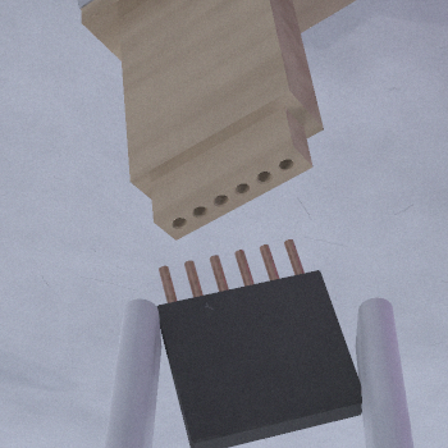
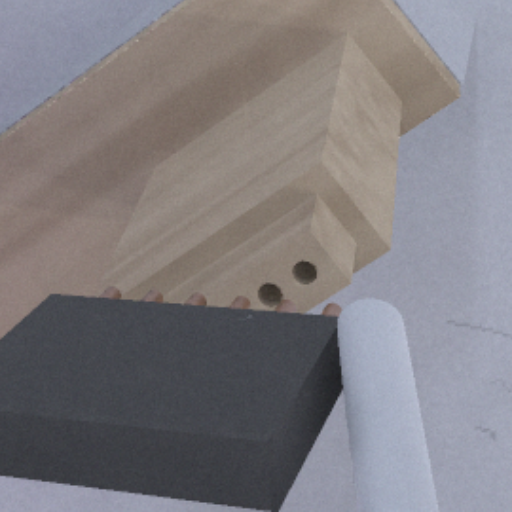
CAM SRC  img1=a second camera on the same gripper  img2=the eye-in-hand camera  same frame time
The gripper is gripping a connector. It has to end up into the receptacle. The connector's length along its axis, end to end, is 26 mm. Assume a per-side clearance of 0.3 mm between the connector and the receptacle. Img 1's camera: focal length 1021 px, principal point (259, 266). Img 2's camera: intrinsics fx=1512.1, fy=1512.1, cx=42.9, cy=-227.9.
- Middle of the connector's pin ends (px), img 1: (226, 255)
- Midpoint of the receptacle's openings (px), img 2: (218, 329)
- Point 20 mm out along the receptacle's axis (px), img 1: (250, 314)
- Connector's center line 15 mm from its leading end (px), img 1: (255, 350)
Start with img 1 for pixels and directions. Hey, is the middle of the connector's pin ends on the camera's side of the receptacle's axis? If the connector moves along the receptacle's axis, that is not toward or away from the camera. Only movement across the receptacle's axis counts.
No
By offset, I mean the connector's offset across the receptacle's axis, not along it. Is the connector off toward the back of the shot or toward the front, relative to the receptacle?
Toward the back
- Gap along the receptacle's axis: 6.0 mm
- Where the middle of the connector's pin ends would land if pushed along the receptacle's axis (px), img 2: (230, 267)
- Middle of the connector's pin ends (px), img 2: (220, 303)
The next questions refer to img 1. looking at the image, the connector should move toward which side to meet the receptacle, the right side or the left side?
the right side
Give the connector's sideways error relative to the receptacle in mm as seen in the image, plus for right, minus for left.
-1.9 mm
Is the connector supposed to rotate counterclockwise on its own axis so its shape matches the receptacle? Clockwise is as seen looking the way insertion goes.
Yes
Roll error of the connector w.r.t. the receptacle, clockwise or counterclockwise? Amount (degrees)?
33° clockwise
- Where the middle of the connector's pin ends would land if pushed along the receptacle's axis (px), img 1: (222, 221)
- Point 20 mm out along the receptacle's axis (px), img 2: (177, 471)
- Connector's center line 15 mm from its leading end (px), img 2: (156, 381)
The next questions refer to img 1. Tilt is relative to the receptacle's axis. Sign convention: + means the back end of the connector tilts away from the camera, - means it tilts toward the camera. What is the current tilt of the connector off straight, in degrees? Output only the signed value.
+7
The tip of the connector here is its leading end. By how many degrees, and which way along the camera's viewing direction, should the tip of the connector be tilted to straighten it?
7° away from the camera
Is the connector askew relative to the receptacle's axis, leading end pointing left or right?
Left
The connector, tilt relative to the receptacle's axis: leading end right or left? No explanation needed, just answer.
Left
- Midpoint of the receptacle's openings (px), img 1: (232, 195)
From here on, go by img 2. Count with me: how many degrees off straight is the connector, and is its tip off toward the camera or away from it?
3 degrees, away from the camera.
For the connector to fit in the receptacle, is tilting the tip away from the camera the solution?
No
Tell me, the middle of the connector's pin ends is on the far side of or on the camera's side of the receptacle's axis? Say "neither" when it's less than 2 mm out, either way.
Camera's side
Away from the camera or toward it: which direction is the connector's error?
Toward the camera.
